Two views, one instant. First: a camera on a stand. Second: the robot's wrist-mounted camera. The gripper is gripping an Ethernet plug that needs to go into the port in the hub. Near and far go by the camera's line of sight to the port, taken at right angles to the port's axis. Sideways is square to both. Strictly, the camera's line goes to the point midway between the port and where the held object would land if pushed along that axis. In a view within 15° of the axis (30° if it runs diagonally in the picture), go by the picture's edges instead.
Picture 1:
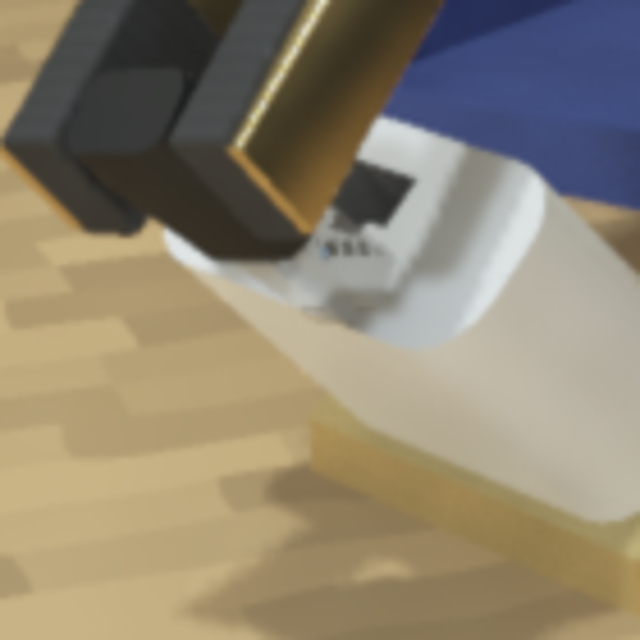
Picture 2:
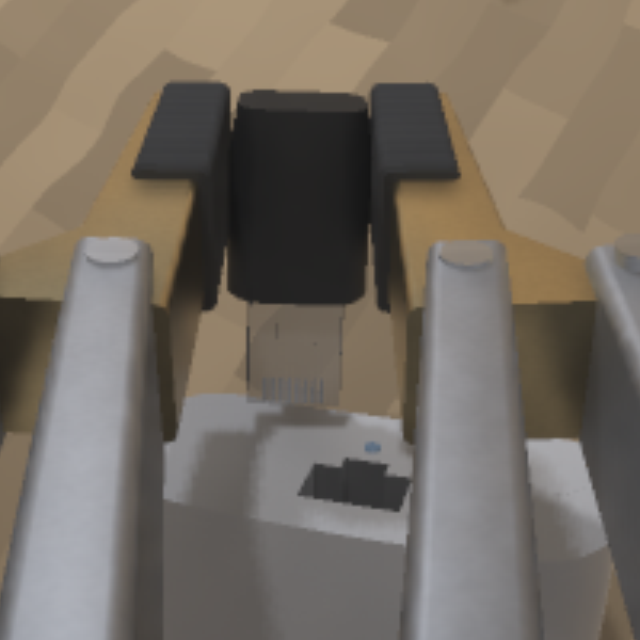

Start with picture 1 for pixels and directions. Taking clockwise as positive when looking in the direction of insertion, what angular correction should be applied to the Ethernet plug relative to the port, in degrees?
15°
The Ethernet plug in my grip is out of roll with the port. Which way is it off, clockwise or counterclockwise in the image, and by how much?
Counterclockwise, by 15°.
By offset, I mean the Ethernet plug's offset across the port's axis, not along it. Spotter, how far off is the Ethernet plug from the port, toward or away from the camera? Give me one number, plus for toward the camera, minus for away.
+14 mm
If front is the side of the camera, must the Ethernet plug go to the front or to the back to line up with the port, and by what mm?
To the back, 14 mm.
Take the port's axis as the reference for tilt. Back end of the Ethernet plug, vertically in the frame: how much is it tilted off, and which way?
4°, down
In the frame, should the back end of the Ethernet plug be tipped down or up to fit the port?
up
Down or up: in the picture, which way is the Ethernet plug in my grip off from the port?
down
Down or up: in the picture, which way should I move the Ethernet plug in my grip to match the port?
up
